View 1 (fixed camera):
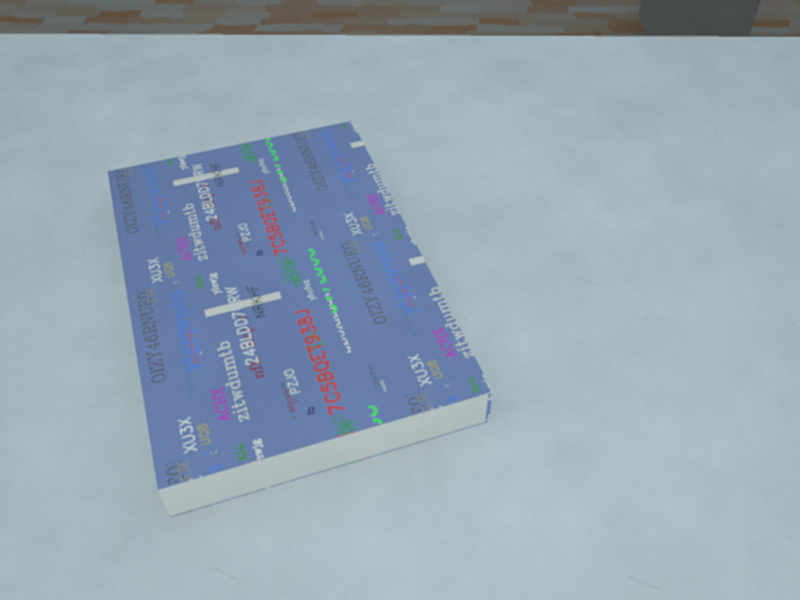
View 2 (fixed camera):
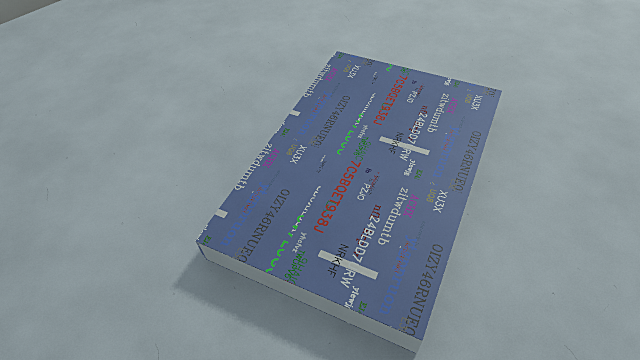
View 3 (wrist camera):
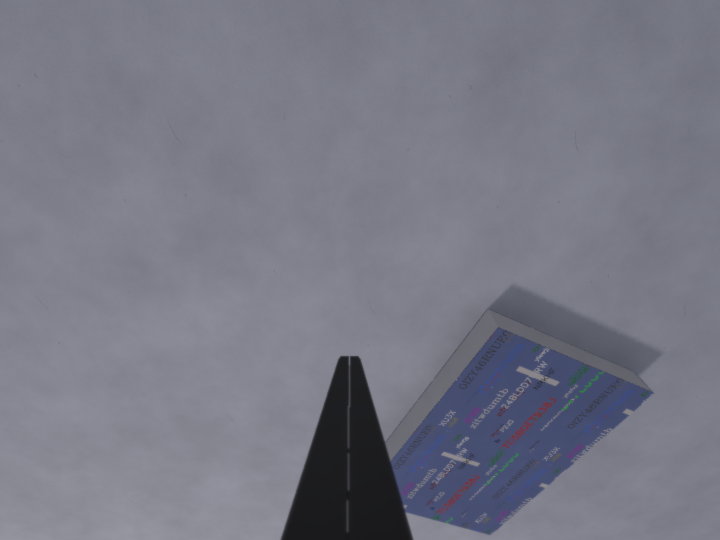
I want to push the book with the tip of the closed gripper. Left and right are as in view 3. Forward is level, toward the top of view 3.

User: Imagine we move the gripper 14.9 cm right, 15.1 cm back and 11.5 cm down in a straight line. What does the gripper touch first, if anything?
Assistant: Nothing
